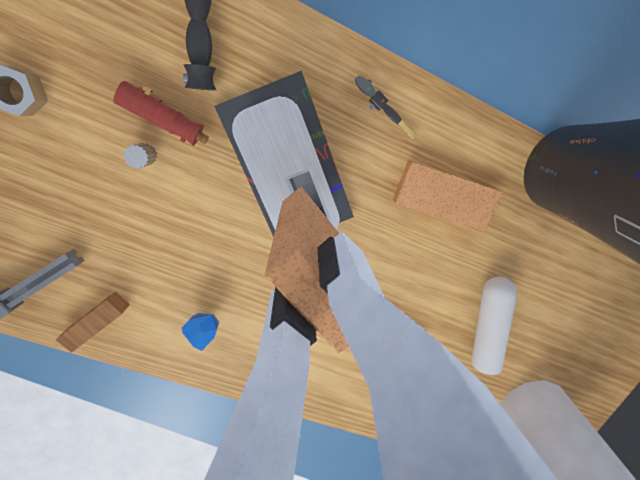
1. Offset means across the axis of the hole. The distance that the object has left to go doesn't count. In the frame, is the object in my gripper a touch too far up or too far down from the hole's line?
up

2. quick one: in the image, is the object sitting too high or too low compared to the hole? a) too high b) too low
a

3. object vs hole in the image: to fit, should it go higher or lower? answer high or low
low

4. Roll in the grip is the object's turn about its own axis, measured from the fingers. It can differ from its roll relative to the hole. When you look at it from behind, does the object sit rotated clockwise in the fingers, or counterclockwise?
clockwise

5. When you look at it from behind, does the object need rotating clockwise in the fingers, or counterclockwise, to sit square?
counterclockwise

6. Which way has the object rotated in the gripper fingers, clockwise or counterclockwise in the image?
Clockwise

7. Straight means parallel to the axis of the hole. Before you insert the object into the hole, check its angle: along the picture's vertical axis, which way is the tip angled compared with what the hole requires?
Up

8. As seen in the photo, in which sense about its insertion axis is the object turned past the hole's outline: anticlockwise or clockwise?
anticlockwise

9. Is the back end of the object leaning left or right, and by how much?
Left, 2.7°

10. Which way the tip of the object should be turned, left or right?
It should be turned to the left.
